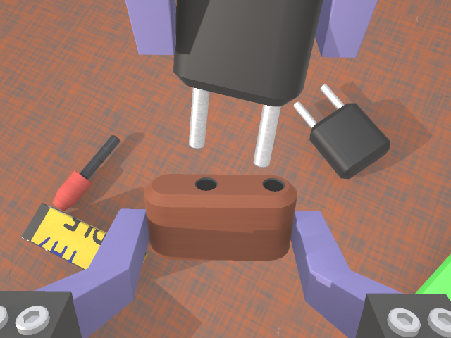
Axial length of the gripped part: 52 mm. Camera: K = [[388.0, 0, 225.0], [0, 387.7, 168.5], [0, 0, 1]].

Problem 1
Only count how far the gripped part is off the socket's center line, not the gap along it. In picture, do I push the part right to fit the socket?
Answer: Yes
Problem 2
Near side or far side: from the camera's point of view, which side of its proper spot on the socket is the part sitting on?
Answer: Far side
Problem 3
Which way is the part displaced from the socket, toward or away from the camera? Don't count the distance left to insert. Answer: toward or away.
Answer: away
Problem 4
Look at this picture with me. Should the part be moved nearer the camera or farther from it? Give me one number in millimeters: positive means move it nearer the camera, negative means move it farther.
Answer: +2 mm
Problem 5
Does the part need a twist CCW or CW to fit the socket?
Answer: It needs a 22° twist CCW.
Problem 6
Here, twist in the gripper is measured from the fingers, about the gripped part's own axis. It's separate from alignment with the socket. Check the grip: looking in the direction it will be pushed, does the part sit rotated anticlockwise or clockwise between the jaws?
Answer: It sits rotated clockwise between the jaws.
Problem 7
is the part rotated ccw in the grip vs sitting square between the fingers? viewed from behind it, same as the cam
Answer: no
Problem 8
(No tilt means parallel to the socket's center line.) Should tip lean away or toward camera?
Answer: away
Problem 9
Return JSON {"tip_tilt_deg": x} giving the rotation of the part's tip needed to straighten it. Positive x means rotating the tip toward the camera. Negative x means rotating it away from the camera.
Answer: {"tip_tilt_deg": -4}
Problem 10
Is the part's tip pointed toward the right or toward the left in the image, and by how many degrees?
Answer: Toward the left, 6°
